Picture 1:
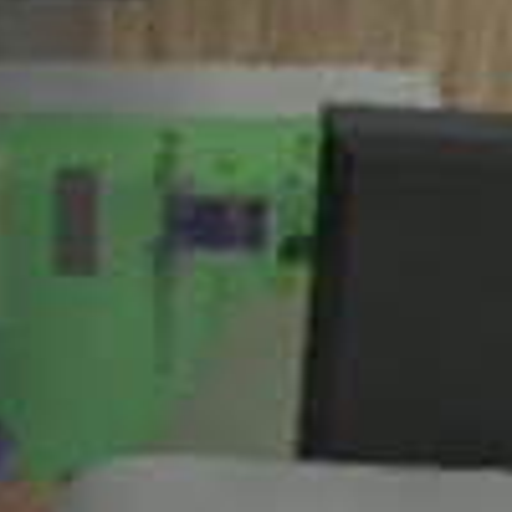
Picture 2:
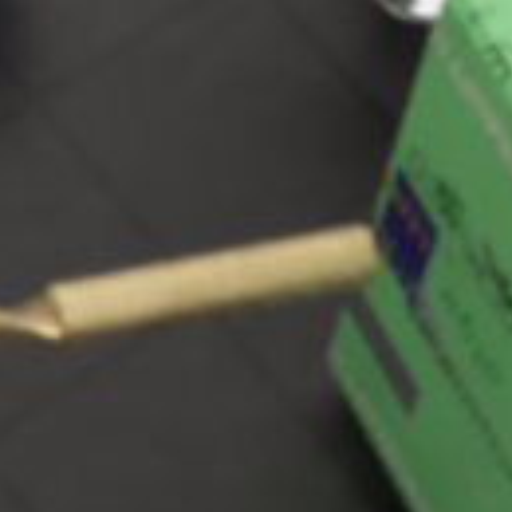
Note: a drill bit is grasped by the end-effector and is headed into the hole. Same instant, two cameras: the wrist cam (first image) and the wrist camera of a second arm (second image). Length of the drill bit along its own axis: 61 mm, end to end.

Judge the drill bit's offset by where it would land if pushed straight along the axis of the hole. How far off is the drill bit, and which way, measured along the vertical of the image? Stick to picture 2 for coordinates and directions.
1.1 mm toward the bottom
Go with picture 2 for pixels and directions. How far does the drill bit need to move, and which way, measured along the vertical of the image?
1.1 mm toward the top
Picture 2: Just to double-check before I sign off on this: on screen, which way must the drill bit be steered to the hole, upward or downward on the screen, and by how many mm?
Upward, 1.1 mm
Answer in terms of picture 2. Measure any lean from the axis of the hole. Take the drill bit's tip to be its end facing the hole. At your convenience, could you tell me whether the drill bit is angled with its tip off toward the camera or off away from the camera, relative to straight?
Toward
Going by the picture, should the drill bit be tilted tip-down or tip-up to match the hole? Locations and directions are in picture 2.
tip-up
